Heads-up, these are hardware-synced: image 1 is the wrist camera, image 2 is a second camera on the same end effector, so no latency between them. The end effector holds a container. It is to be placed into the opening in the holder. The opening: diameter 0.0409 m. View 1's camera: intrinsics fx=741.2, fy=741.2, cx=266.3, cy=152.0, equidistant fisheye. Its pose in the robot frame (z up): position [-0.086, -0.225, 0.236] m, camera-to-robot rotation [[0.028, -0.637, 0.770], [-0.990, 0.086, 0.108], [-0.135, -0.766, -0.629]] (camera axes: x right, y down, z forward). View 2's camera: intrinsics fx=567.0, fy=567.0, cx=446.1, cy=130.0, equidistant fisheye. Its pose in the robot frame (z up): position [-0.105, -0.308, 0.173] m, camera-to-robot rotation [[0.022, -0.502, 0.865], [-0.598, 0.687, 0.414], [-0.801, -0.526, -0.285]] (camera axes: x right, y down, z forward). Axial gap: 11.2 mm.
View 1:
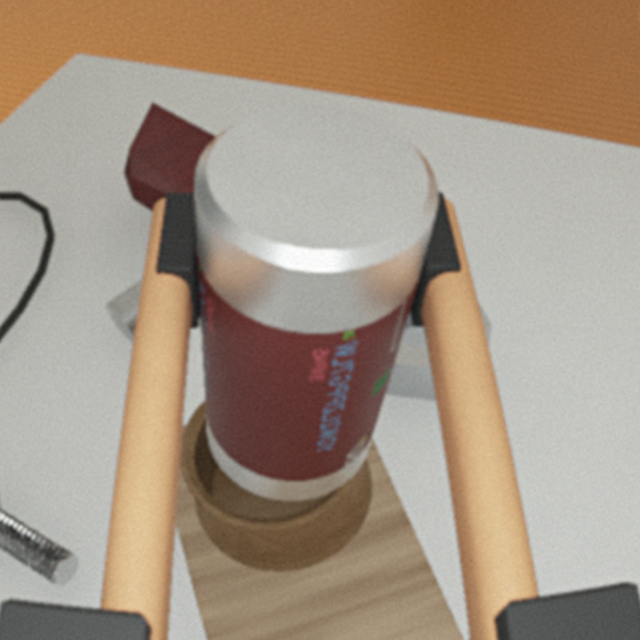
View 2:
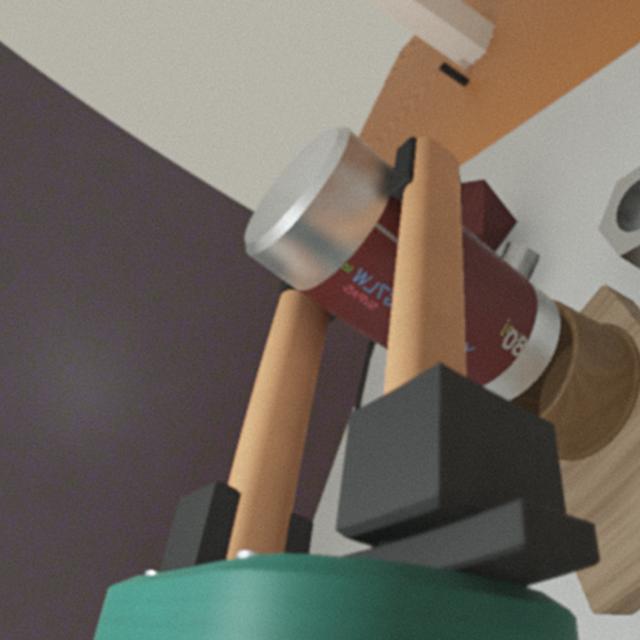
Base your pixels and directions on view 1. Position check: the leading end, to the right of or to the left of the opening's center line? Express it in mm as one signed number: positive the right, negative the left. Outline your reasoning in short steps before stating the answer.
Leading end at (289,430), opening at (269,444)
Gap along the axis ≈ 11.2 mm
Pushed straight in, it lands at (293,451)
Its miss has a component of 21.7 px to the right
Scale that way ≈ 3.89 px/mm
Offset = 21.7 / 3.89 = 5.6 mm
=> 5.6

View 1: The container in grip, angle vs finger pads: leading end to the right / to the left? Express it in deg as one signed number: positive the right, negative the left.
-2

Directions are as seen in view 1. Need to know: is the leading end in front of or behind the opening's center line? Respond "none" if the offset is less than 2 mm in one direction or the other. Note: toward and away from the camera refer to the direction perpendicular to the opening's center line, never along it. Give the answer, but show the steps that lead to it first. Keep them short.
View 1: leading end at (289,430), opening at (269,444)
View 2: leading end at (510,349), opening at (523,364)
Let g be the gap along the axis, d the offset away from view 1's camera, and s the offset to the right in view 1
s ≈ 5.6 mm
In view 1 it looks 2.0 mm out along the axis: 0.48 g + 0.87 d - 0.03 s = 2.0
In view 2 it looks 5.7 mm out along the axis: 0.82 g + 0.5 d - 0.29 s = 5.7
Solving: g = 11.2 mm, d = -3.7 mm
=> In front

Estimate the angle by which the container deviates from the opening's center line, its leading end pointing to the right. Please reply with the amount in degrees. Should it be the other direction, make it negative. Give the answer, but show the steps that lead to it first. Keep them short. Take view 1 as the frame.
Leading end at (289,430)
50 mm back along its center line: (303,304)
If it were straight, that would be at (259,306)
The difference has a component of 43.0 px to the right
At about 5.2 px/mm, that's 43.0 / 5.2 = 8.3 mm
Its back end leans asin(8.3 / 50) = 10° that way, so its leading end points to the left
=> -10
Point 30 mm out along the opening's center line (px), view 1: (252,383)
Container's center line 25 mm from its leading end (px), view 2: (455,309)
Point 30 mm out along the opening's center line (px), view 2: (449,330)
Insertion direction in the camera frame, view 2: [0.80, 0.53, 0.29]
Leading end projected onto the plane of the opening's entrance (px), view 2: (537,361)

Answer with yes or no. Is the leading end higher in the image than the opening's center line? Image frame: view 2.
Yes

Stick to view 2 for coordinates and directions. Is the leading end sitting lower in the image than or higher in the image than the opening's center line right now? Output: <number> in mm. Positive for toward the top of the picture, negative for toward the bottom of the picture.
2.9
